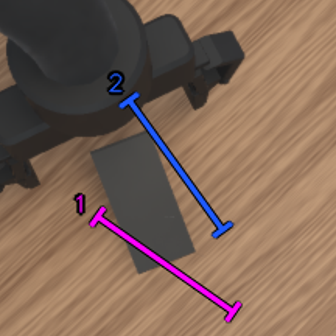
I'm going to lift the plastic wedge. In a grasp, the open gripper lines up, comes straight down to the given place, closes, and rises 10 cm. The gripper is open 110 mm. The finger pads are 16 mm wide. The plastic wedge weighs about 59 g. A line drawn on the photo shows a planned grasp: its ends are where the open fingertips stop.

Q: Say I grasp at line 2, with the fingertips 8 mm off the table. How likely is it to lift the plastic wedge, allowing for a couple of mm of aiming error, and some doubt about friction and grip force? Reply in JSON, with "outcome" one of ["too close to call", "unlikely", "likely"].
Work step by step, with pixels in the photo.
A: Open fingertips: [129, 100] and [222, 229]
Way in: clear.
The fingers overlap it by 27 mm from their tips.
They meet a corner or a slope.
That's too steep for friction to hold.
Answer: {"outcome": "unlikely"}
